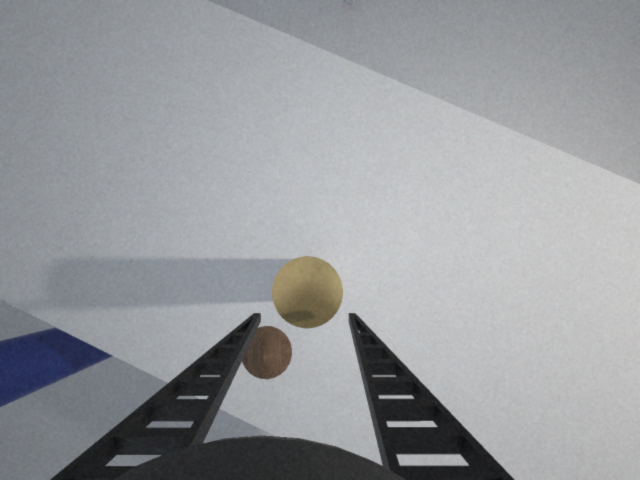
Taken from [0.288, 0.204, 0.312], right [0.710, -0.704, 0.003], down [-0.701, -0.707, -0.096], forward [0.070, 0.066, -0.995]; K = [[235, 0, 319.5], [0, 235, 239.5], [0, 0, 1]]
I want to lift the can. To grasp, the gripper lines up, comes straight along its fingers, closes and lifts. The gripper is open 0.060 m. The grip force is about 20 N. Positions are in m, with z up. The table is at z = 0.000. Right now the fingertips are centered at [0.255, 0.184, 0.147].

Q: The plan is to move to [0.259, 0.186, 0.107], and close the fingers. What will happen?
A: It's held firmly, and lifts cleanly.
